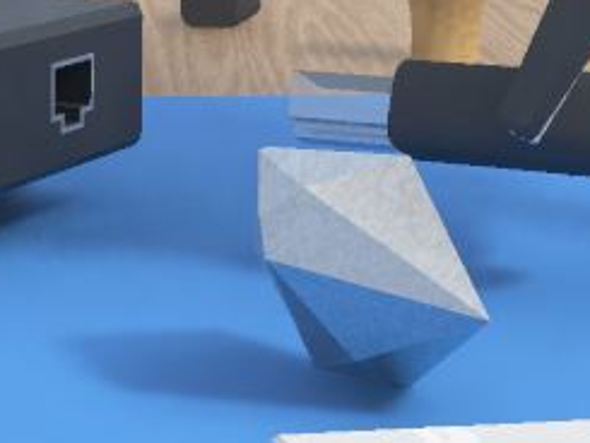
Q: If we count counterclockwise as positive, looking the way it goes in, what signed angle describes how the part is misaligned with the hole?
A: -21°
